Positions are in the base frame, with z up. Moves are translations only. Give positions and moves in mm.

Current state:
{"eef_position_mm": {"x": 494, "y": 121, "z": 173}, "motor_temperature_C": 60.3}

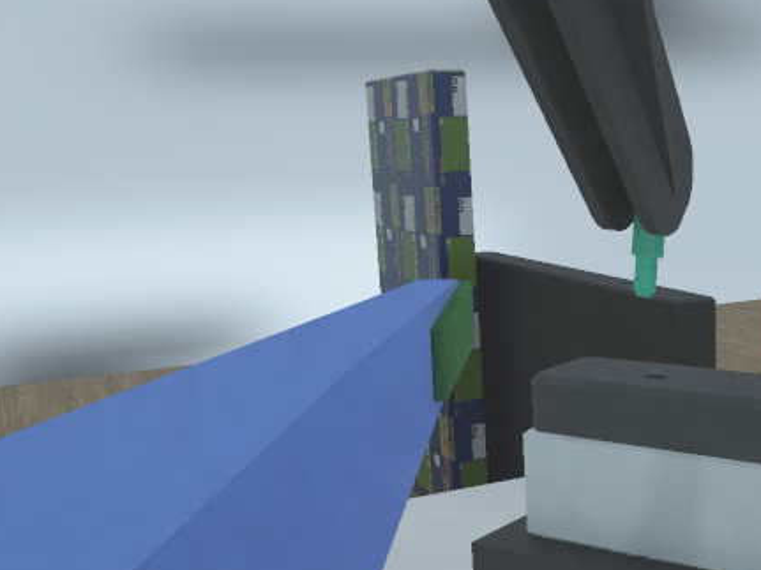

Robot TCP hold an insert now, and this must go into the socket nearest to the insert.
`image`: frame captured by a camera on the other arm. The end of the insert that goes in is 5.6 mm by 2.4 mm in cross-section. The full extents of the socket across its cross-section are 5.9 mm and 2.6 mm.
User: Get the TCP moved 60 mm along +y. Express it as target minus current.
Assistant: {"x": 0, "y": 60, "z": 0}
